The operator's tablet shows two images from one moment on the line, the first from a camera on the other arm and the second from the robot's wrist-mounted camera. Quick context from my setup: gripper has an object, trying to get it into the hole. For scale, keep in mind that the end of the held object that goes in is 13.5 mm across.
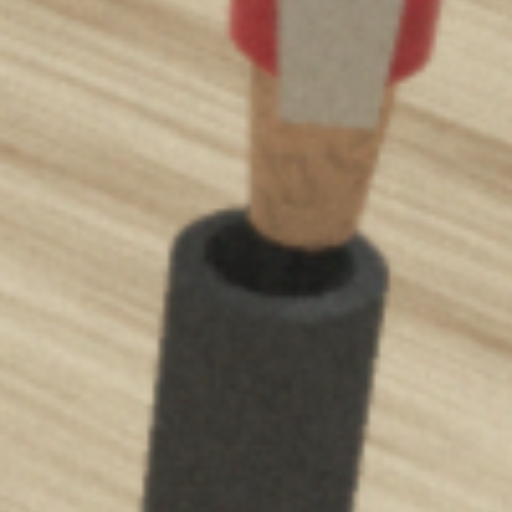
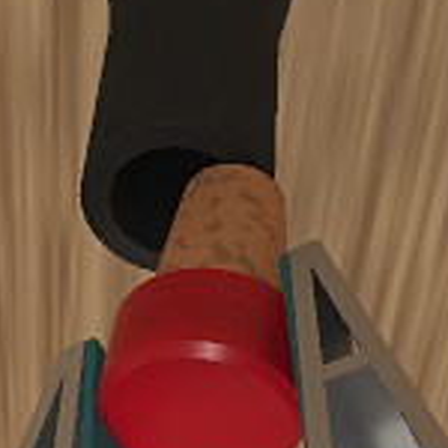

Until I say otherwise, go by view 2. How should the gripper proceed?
Tilt the object's rear end 3.6° to the right and 2.8° nearer to the camera, pivoting on its tip. Move the object 6.0 mm to the left and 1.6 mm further from the camera. Then guide it straight in.
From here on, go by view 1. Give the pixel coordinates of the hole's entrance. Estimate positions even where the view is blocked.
[280, 258]
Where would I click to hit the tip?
[303, 214]
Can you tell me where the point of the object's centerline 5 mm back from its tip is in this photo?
[310, 170]
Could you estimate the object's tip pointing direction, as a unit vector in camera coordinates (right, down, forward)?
[-0.09, 0.78, 0.62]
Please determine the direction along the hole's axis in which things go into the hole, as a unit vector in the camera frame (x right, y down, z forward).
[-0.09, 0.83, 0.55]
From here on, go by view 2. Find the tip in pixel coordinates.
[234, 204]
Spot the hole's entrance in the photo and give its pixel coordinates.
[176, 203]
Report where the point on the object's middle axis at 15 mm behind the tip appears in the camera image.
[217, 306]
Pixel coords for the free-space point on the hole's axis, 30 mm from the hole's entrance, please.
[154, 409]
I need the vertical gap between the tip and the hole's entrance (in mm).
1.6
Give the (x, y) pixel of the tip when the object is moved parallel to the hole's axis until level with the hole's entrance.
[234, 195]
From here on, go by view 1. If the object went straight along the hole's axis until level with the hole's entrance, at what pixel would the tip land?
[301, 229]
